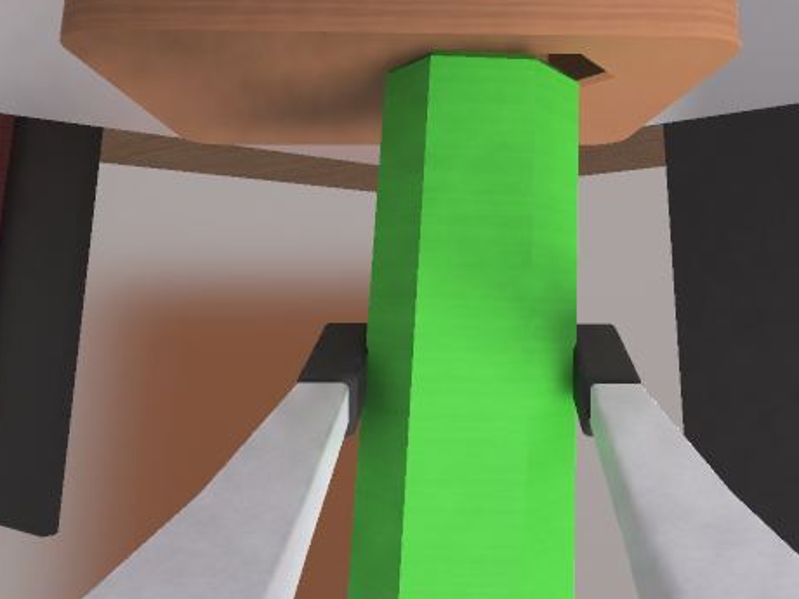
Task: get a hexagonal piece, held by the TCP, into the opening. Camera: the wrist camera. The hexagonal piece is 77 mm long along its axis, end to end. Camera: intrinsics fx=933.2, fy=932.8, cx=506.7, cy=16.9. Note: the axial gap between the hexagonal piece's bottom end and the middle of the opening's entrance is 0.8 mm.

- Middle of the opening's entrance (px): (514, 76)
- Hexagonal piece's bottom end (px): (482, 71)
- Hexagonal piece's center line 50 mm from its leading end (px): (468, 429)
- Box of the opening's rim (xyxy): [423, 54, 604, 94]
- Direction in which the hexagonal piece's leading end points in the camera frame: [0.03, -0.95, 0.30]
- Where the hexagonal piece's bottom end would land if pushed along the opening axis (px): (482, 66)
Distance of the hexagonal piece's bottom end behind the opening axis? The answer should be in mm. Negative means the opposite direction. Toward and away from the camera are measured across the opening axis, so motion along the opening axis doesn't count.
-6.8
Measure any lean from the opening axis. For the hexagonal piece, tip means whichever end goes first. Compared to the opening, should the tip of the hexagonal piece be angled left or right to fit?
Left.
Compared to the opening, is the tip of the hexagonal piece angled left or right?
Right.
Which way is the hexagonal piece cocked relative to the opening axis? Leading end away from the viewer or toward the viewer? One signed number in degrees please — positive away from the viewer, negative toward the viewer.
0
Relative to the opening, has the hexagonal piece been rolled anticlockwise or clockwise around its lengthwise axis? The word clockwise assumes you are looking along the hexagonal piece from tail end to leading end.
Anticlockwise
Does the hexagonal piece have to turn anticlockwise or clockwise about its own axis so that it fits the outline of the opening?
Clockwise
